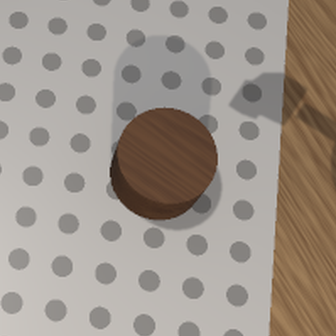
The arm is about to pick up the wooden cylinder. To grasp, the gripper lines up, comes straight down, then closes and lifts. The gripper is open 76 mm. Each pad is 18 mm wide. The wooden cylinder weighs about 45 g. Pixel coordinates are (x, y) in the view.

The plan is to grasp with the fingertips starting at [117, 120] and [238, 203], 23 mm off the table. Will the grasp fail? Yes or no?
No
